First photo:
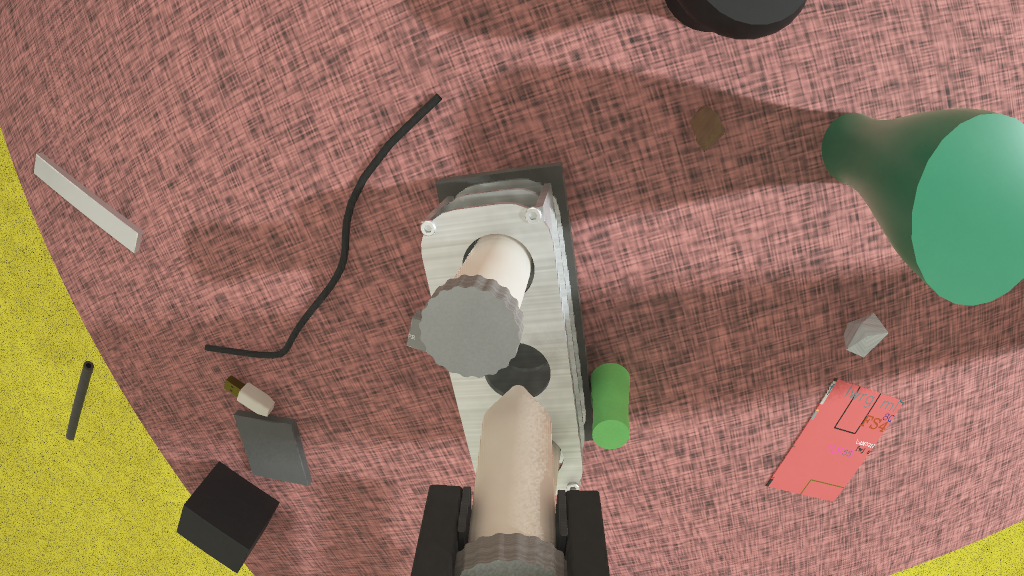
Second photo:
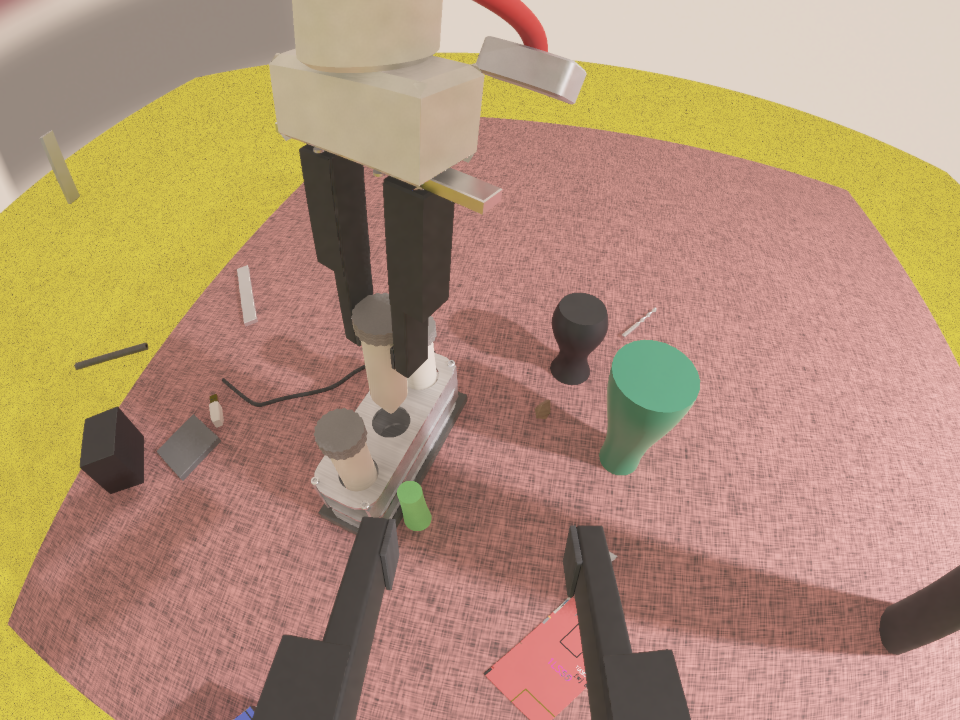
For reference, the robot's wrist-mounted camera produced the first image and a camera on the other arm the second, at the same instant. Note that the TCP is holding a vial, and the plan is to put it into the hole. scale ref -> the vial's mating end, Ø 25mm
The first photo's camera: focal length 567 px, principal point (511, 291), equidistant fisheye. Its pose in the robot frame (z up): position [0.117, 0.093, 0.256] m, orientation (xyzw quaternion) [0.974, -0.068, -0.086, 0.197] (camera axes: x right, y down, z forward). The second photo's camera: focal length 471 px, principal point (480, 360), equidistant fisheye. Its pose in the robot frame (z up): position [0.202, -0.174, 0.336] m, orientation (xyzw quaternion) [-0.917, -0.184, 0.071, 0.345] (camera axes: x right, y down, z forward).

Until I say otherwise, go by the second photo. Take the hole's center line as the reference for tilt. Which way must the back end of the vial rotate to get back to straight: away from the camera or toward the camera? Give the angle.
Away from the camera, 5°
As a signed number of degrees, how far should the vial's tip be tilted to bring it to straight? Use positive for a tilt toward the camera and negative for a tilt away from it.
+5°
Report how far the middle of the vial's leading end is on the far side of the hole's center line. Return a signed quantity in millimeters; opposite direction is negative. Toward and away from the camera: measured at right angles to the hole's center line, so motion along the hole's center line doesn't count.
-1.5
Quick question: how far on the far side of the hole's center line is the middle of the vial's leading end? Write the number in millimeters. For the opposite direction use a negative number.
-1.5
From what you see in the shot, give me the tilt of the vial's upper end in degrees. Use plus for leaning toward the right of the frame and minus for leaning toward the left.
4°
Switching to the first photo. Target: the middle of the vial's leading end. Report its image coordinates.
(518, 391)
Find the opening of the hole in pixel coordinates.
(516, 372)
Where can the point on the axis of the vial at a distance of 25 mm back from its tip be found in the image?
(516, 430)
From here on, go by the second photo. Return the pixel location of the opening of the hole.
(391, 421)
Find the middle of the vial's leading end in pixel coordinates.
(391, 409)
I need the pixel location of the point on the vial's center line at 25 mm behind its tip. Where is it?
(388, 389)
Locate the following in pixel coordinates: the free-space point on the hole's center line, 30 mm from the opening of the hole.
(384, 396)
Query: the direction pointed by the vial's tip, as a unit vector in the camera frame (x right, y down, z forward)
[-0.09, 0.61, 0.79]
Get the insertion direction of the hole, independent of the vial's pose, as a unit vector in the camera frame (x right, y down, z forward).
[0.00, 0.66, 0.75]
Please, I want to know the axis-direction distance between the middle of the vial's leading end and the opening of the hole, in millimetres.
15.7
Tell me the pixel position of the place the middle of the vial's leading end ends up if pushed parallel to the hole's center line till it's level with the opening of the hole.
(394, 421)
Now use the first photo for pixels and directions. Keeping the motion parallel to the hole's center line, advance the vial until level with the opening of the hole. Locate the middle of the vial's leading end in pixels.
(523, 371)
